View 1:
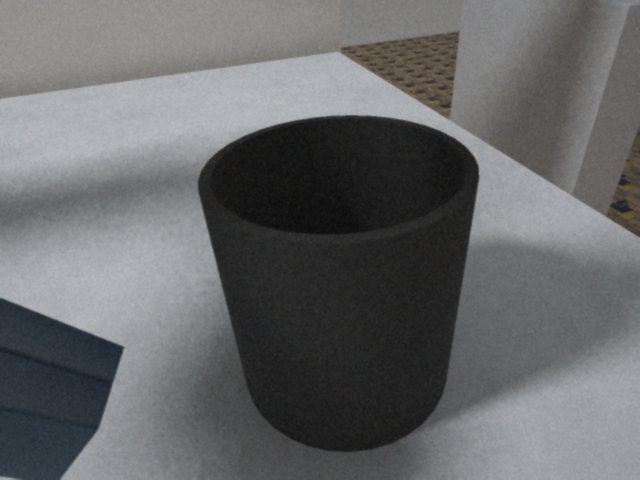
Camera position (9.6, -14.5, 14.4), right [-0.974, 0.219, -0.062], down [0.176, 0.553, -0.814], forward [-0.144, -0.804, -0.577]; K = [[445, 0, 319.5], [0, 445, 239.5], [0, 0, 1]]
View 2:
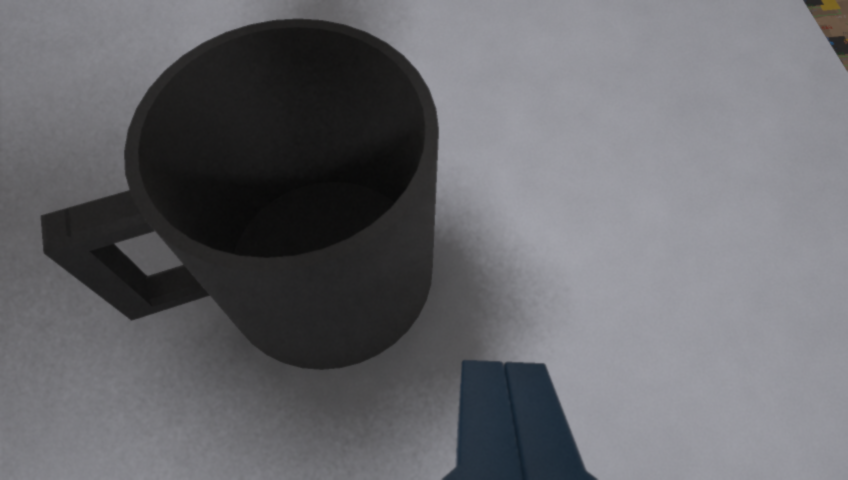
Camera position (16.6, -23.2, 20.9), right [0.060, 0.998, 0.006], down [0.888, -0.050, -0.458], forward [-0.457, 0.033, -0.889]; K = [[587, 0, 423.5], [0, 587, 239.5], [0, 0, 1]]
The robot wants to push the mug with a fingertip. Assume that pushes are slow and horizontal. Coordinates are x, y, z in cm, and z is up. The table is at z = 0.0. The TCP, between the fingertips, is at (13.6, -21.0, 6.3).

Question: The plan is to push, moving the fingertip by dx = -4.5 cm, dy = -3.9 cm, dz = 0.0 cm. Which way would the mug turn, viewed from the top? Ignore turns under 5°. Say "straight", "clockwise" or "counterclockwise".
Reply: straight

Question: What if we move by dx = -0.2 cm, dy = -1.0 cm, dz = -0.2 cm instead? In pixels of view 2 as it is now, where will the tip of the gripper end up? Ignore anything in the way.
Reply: (457, 397)

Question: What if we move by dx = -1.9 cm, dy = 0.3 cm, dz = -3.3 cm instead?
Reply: (488, 358)

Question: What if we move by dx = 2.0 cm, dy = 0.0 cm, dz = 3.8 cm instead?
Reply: (541, 471)
